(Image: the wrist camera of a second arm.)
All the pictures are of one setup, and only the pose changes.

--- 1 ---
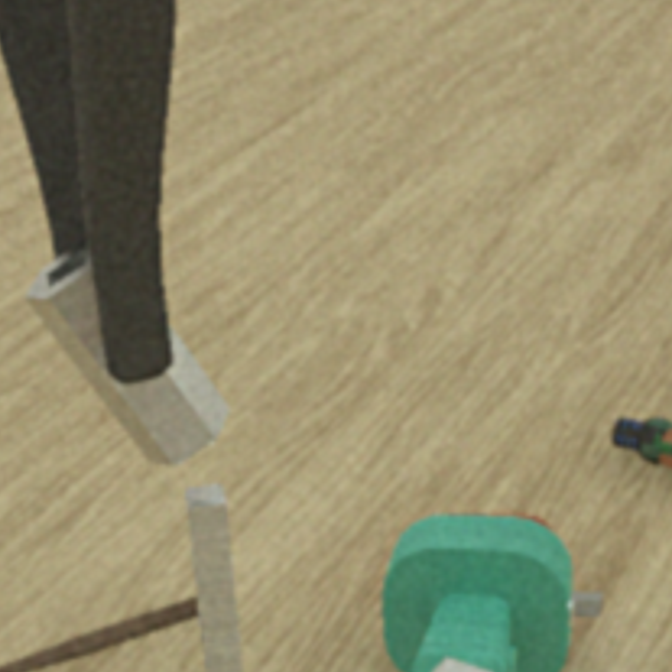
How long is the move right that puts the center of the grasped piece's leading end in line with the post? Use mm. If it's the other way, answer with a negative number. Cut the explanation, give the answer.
1.4
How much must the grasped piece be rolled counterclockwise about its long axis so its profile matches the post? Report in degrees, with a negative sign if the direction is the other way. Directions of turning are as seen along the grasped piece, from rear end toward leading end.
-3
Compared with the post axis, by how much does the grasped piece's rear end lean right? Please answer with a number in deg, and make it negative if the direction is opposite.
-27
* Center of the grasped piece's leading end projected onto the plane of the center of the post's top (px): (197, 502)
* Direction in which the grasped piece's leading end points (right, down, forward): [0.52, 0.71, 0.47]

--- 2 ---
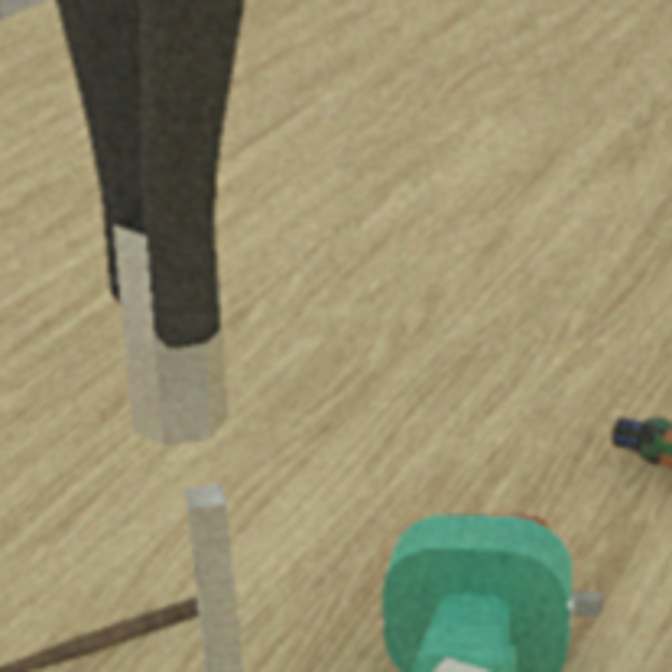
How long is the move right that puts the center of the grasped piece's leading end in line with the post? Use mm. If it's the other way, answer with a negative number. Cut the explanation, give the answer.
2.7
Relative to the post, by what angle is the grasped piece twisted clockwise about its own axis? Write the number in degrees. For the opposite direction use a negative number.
-4
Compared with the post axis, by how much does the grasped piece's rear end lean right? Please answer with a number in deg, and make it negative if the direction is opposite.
2
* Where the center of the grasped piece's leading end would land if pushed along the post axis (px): (188, 494)
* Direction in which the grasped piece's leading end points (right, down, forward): [0.05, 0.88, 0.47]

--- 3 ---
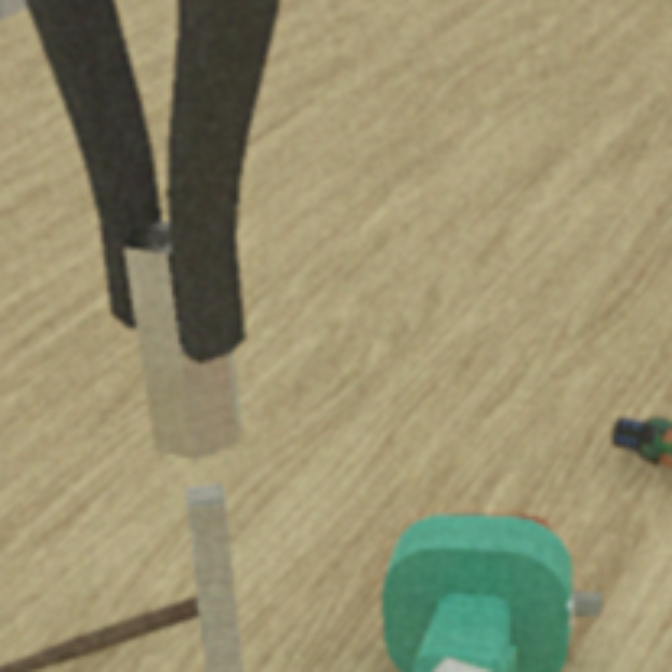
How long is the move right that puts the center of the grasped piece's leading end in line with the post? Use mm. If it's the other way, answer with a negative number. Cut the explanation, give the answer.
0.0
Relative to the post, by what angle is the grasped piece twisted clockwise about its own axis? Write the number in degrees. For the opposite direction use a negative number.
-19
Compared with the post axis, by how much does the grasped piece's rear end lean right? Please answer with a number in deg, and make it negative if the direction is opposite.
-1
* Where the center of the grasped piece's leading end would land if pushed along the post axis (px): (205, 496)
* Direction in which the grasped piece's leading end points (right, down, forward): [0.11, 0.87, 0.49]

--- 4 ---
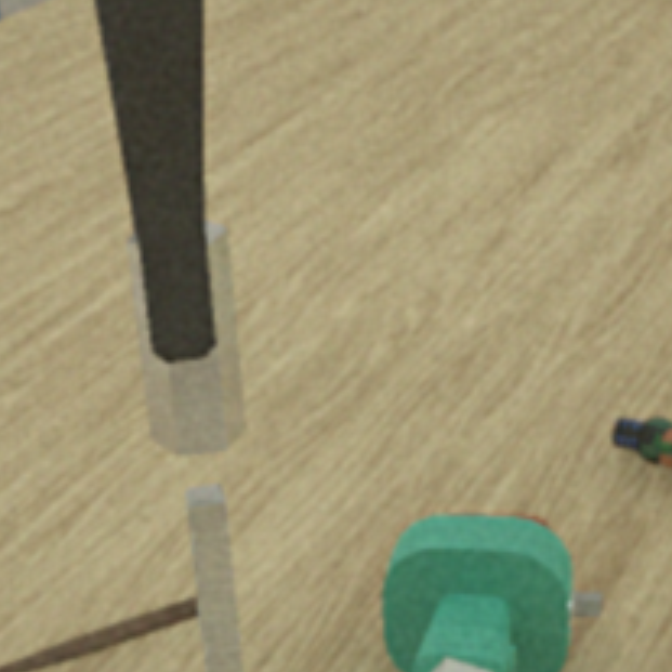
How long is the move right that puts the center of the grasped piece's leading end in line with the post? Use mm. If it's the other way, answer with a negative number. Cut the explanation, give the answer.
0.0
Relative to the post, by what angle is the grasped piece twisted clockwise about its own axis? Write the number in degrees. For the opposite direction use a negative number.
0
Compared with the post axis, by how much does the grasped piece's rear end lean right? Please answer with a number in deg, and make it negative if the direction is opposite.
0
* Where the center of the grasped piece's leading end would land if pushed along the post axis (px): (205, 492)
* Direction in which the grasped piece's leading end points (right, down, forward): [0.08, 0.87, 0.49]

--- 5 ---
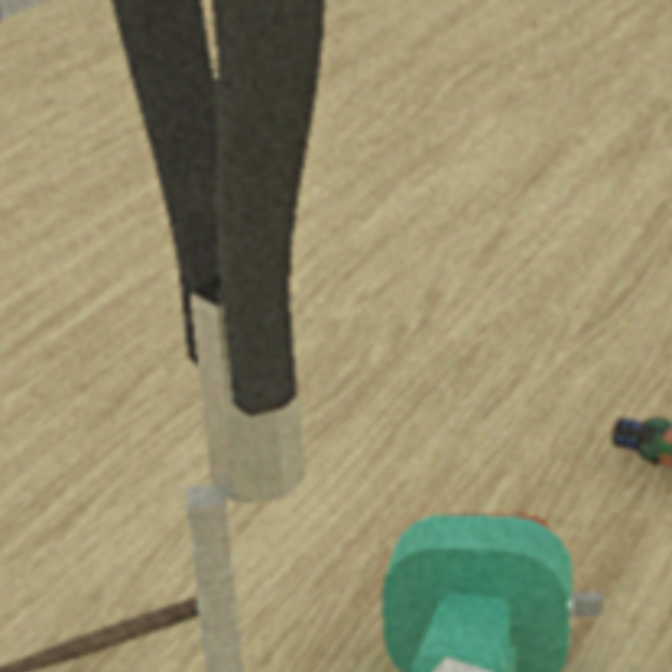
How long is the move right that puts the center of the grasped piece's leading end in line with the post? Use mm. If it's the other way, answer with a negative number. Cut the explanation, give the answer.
-8.9
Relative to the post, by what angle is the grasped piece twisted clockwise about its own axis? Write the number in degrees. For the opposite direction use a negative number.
5
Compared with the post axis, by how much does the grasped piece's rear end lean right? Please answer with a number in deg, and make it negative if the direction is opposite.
0
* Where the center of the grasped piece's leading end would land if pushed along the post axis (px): (258, 483)
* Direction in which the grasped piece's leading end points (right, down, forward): [0.08, 0.87, 0.49]

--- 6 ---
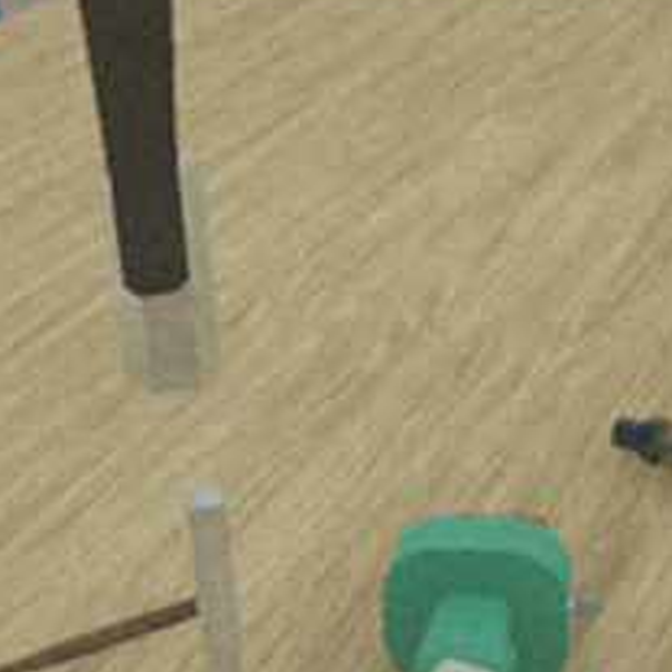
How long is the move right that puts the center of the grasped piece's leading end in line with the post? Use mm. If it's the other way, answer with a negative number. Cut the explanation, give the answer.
3.0
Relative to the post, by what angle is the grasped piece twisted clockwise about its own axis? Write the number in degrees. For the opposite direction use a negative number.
0
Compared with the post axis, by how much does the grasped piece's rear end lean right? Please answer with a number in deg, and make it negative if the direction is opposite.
0
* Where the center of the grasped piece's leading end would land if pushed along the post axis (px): (186, 493)
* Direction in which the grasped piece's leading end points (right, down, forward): [0.08, 0.87, 0.49]

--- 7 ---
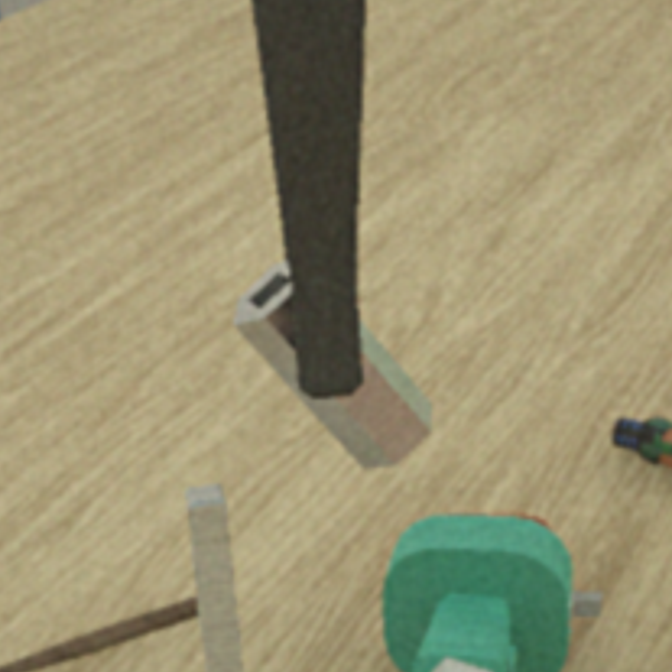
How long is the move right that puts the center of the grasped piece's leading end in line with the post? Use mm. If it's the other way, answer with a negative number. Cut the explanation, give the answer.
-32.5
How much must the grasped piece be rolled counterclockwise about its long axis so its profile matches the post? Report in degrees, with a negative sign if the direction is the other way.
-13
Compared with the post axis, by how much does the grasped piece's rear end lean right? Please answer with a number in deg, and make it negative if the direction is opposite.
-34
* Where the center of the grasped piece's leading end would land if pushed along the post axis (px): (400, 470)
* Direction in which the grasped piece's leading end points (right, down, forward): [0.62, 0.64, 0.44]

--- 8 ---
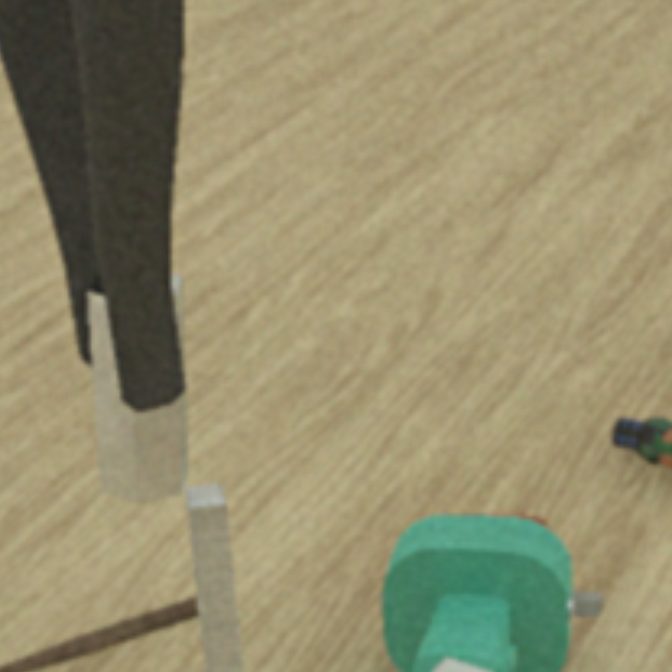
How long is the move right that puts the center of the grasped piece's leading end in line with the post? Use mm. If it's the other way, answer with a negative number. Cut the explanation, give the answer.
9.7
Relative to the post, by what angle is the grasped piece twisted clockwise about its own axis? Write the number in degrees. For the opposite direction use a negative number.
-17
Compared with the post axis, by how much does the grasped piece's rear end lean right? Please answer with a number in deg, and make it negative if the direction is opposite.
4
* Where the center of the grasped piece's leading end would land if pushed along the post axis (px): (146, 499)
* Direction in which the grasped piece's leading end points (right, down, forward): [0.01, 0.88, 0.48]
